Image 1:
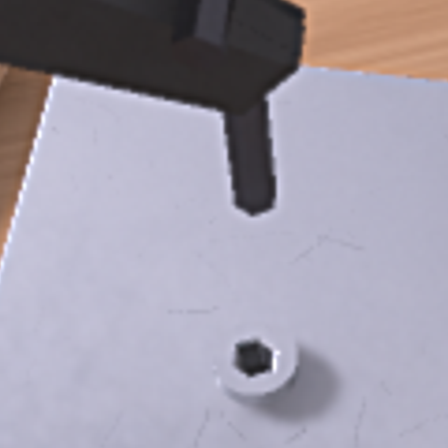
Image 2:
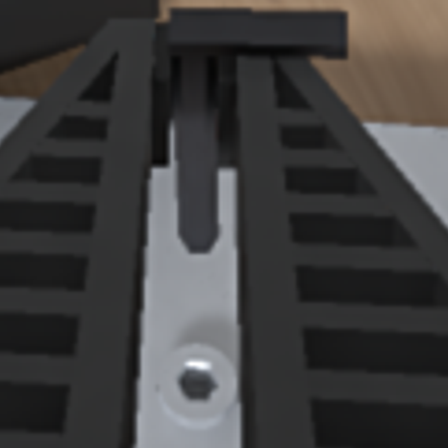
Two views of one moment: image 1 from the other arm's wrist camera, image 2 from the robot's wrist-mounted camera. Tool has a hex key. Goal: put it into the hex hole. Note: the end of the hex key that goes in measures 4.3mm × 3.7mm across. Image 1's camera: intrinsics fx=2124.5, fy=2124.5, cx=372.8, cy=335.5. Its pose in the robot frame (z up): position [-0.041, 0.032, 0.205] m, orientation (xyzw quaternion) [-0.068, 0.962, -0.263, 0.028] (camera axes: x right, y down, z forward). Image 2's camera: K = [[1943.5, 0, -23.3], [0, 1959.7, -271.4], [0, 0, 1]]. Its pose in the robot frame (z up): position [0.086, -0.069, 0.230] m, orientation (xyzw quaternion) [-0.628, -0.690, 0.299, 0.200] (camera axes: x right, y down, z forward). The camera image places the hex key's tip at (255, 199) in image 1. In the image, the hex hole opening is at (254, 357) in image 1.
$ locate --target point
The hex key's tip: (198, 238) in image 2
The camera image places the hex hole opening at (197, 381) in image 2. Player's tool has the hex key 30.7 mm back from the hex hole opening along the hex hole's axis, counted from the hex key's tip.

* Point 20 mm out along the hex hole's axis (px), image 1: (241, 254)
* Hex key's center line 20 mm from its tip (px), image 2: (196, 140)
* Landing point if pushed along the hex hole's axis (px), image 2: (202, 363)
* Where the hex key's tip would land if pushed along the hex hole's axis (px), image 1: (274, 363)

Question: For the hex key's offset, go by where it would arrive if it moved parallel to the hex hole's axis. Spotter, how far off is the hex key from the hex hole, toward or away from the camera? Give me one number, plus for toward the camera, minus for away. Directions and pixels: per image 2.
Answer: -2 mm

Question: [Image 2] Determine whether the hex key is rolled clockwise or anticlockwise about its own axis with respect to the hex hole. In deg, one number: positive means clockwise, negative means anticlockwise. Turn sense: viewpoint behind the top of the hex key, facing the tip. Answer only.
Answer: -3

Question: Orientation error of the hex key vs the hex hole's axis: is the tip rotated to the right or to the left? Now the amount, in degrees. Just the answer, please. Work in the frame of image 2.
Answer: 0°

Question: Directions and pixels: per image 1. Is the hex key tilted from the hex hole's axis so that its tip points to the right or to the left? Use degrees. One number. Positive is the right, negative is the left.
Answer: 0
